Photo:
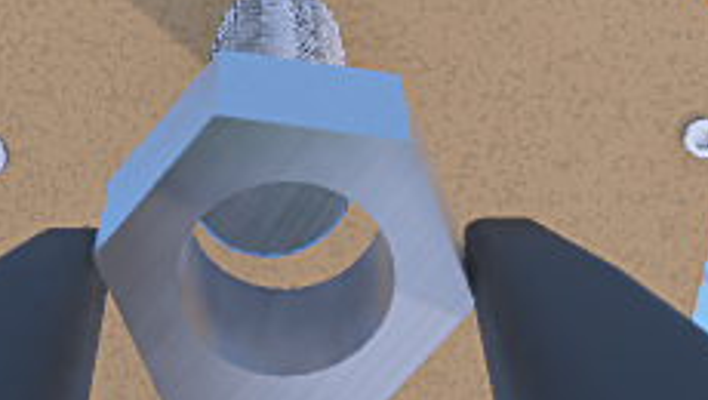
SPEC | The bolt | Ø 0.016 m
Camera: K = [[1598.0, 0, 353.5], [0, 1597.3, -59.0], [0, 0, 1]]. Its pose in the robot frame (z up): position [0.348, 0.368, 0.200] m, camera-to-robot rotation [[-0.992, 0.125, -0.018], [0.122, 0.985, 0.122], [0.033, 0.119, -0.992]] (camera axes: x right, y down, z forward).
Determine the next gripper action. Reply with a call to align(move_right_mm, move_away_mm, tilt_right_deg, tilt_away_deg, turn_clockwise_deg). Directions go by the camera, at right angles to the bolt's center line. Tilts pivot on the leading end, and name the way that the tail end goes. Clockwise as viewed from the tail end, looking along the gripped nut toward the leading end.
align(-1.6, -0.8, -1, -10, 0)
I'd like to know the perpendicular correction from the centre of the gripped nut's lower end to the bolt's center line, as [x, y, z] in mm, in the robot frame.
[1.4, -1.0, 0.0]
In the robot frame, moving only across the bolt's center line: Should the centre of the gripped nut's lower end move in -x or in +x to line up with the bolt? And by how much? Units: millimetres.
+x, 1 mm
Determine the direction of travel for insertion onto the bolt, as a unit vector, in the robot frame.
[0.00, 0.00, -1.00]
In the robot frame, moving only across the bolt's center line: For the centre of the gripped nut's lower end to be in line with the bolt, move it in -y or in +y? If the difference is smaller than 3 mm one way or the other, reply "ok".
ok
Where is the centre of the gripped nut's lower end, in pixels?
(285, 200)
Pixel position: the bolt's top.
(268, 174)
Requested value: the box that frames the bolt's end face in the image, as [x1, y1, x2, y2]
[185, 93, 351, 254]
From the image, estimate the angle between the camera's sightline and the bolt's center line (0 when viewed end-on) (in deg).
15°
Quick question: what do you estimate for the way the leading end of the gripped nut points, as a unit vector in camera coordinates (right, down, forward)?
[-0.05, -0.30, 0.95]
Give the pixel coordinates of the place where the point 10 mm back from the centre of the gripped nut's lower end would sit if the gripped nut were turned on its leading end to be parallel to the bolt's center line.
(284, 236)
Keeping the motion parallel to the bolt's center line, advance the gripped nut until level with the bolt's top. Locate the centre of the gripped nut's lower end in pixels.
(285, 184)
